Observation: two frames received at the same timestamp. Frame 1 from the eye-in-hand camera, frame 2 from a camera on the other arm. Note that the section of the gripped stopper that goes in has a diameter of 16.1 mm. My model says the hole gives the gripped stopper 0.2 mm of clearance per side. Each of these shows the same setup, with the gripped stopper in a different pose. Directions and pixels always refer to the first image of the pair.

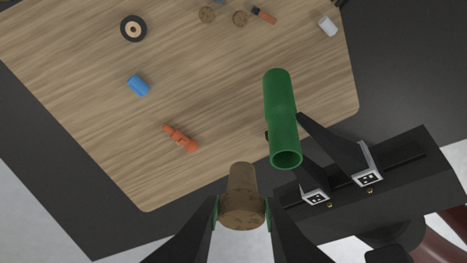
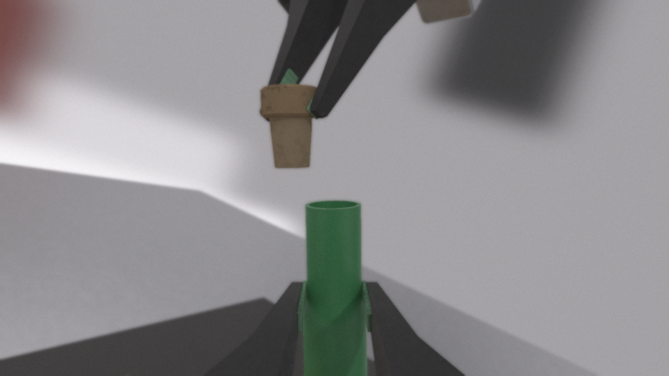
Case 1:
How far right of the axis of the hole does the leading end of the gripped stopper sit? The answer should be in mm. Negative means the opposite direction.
-25
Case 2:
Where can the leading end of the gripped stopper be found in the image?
(242, 169)
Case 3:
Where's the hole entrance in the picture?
(286, 160)
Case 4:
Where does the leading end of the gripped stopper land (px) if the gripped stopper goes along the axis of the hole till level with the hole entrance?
(242, 153)
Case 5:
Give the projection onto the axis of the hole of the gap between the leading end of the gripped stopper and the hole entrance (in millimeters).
11 mm

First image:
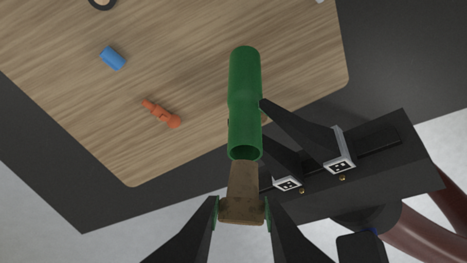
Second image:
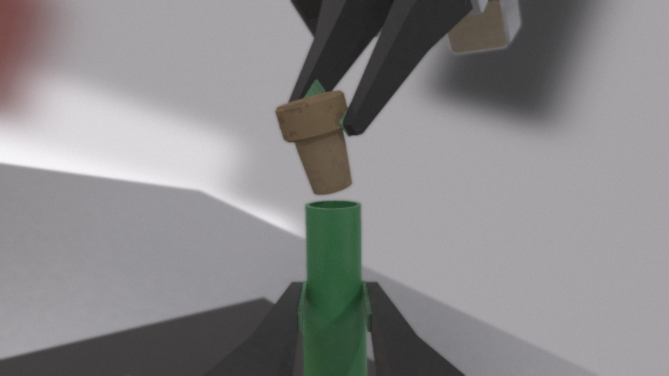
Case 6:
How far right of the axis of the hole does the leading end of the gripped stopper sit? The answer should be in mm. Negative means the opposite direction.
0
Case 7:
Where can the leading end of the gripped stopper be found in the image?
(244, 163)
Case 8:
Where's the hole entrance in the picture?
(244, 153)
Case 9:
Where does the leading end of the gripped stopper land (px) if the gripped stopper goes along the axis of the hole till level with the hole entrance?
(244, 153)
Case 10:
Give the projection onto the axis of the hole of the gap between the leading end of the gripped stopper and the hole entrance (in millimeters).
6 mm

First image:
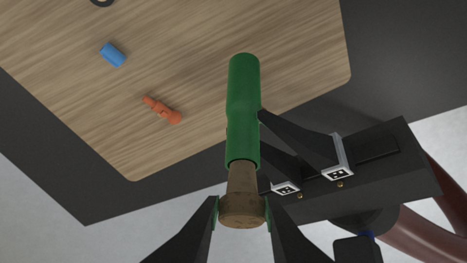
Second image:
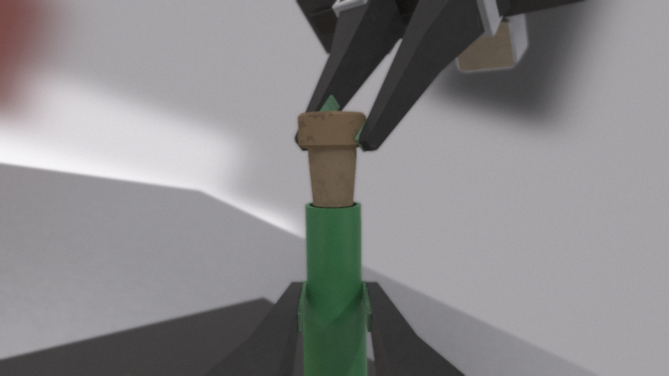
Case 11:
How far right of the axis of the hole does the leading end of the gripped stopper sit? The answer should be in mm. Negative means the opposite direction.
0
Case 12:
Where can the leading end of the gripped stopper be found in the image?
(242, 166)
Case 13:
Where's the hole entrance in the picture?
(242, 165)
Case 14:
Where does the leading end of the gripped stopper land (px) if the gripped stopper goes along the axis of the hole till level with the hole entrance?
(242, 165)
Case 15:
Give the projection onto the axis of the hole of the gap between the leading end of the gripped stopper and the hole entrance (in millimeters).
0 mm

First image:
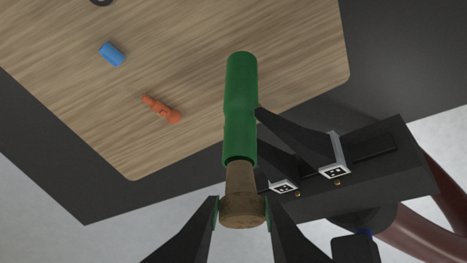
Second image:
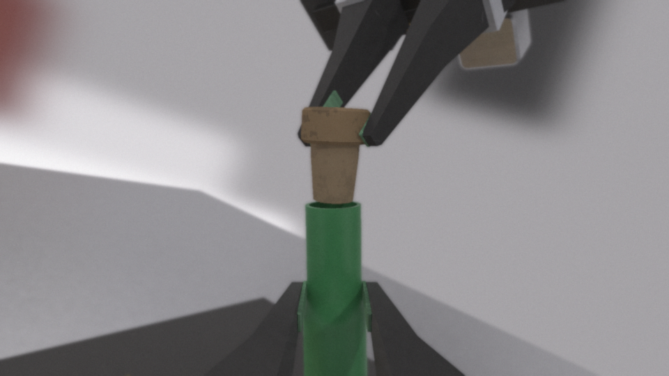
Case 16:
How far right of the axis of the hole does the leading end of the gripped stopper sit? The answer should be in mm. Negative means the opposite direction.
0
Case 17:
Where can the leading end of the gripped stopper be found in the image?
(239, 166)
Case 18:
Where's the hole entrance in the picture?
(239, 163)
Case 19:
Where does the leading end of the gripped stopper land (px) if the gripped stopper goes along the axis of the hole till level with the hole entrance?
(239, 163)
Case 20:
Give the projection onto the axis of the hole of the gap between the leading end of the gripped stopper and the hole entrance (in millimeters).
2 mm

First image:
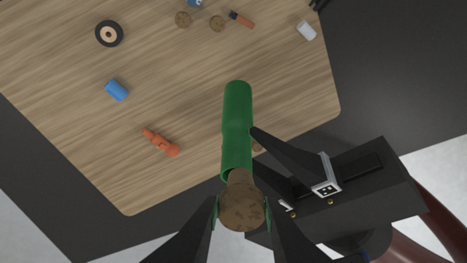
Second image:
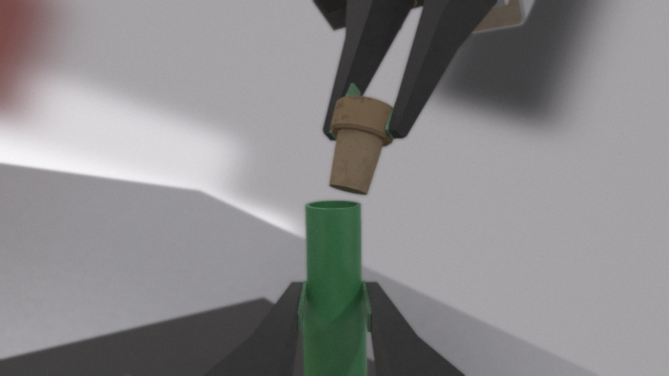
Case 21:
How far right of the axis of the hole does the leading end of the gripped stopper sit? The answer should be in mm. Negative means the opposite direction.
2
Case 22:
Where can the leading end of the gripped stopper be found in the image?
(240, 177)
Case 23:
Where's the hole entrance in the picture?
(236, 176)
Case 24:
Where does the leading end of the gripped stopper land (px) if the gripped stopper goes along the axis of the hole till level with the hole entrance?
(240, 171)
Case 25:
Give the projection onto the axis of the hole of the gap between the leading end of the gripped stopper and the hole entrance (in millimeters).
5 mm
